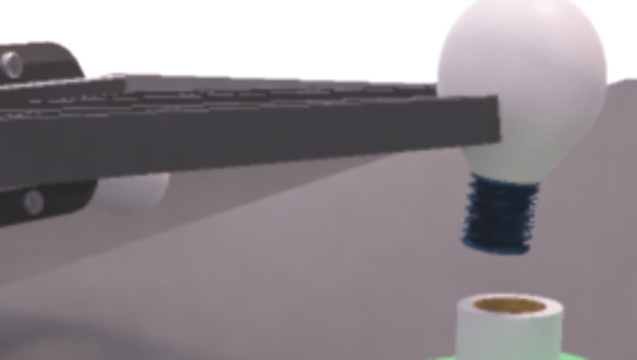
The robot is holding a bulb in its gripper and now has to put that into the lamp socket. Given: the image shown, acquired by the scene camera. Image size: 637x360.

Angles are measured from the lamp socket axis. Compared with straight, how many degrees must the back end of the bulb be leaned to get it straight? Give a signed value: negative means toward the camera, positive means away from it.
+3°
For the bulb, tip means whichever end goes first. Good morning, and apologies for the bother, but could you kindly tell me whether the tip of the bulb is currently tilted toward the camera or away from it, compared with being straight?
Away
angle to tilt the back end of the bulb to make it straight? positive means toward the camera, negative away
-3°
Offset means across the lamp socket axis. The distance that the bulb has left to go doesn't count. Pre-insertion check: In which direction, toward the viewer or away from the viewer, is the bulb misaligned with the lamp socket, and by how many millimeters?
Toward the viewer, 6.3 mm
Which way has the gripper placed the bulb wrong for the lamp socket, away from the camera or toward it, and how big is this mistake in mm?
Toward the camera, 6.3 mm.
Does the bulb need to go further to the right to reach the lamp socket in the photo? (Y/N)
Y
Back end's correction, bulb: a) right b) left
b
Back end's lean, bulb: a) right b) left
a
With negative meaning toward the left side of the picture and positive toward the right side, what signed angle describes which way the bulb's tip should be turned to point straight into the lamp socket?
+7°
